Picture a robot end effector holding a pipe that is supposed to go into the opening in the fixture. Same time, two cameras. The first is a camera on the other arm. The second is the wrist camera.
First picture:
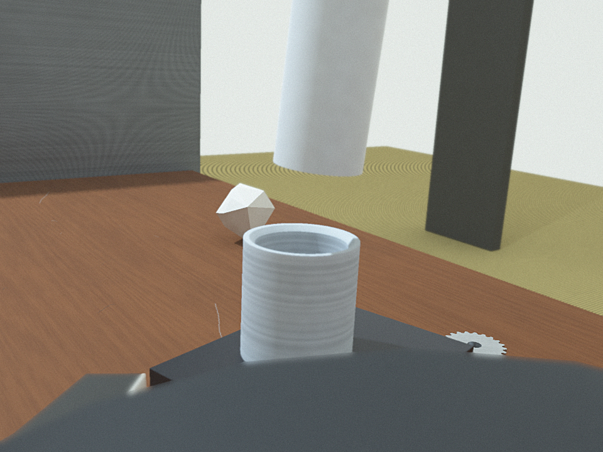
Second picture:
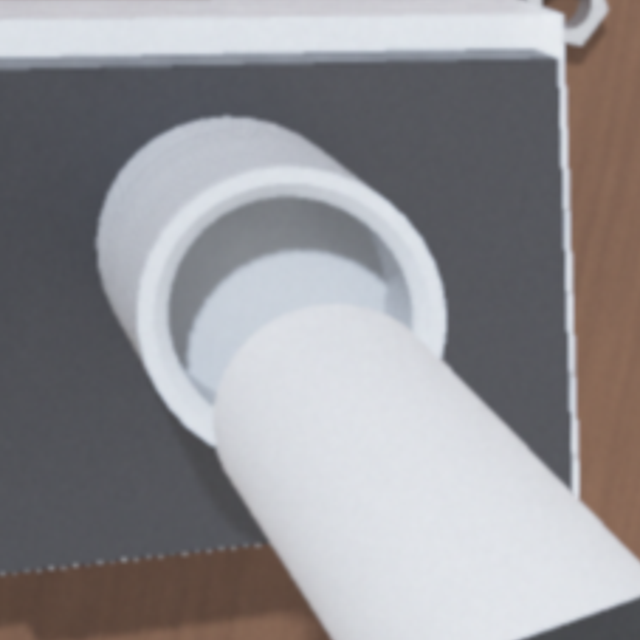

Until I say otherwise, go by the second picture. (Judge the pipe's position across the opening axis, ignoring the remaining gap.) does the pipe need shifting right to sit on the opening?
yes

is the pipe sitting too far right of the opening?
no

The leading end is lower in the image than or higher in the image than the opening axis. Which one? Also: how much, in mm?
Lower, 6 mm

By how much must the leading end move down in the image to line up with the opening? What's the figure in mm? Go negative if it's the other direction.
-6

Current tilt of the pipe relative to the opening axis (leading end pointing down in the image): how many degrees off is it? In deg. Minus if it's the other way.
-4

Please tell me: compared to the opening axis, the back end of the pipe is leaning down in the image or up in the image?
Down
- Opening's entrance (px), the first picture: [301, 238]
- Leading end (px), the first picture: [317, 166]
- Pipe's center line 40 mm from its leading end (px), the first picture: [335, 38]
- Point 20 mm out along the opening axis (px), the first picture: [304, 180]
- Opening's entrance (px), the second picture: [296, 322]
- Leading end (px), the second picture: [334, 419]
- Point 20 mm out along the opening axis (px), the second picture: [329, 360]
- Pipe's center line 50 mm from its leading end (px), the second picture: [461, 579]
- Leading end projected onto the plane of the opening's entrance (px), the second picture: [292, 367]
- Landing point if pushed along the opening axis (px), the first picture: [313, 242]

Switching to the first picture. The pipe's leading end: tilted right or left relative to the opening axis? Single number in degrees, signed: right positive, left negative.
-5

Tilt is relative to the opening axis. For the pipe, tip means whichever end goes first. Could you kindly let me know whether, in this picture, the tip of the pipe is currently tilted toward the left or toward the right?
The tip is tilted toward the left.
